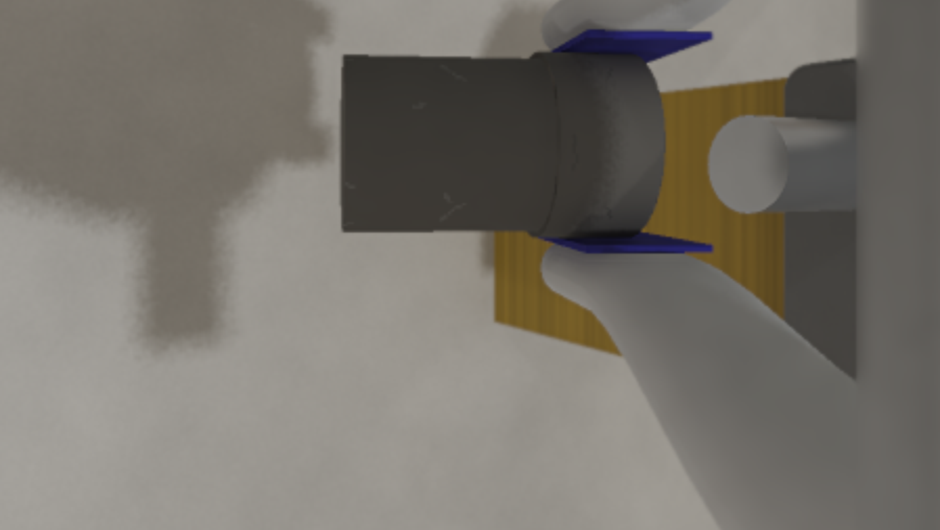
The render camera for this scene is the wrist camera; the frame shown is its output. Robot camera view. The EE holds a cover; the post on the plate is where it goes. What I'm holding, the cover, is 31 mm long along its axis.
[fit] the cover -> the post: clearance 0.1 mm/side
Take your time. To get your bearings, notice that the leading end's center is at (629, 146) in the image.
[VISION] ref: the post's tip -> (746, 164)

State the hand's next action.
Swing the cover's tail end 22° to the near side, pivoting on its leading end. Move the cover 1.9 mm toward the bottom of the picture and 0.9 mm to the far side. Then guide it straight on.
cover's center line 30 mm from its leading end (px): (349, 143)
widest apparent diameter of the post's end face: 98 px
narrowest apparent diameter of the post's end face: 80 px
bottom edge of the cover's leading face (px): (627, 237)
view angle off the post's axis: 40°
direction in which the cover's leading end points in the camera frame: [0.99, 0.00, 0.12]
